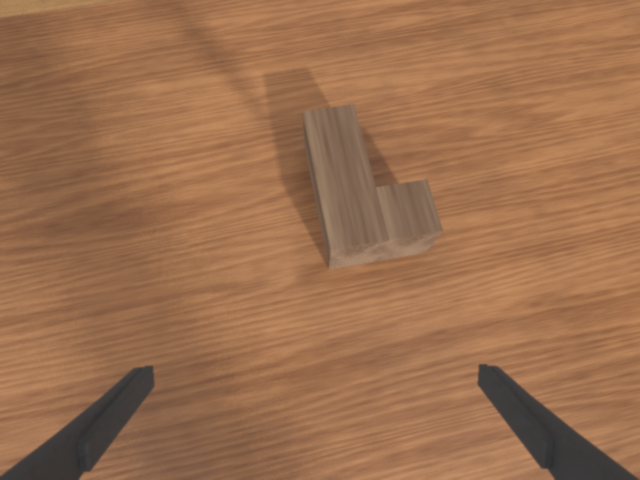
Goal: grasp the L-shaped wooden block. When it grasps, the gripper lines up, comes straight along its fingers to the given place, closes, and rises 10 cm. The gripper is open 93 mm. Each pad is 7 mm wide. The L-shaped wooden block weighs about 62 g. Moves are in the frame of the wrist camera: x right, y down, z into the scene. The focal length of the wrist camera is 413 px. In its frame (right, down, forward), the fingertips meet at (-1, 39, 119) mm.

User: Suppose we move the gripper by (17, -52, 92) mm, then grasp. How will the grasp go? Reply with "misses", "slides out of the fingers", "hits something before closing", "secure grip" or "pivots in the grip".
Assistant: secure grip

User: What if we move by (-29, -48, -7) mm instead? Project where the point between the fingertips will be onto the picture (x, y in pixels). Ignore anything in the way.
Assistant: (211, 206)

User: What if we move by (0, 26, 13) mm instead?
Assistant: (316, 442)
